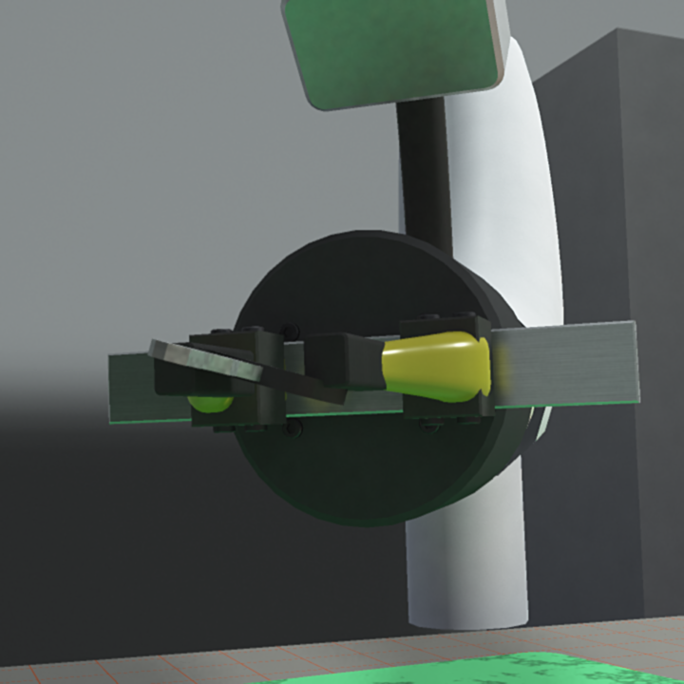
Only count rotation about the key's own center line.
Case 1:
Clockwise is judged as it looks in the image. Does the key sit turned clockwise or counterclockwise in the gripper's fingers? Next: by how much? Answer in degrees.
clockwise, 17°

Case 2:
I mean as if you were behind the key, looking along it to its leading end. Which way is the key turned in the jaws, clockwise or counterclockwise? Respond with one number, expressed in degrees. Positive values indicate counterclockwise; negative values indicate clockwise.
17
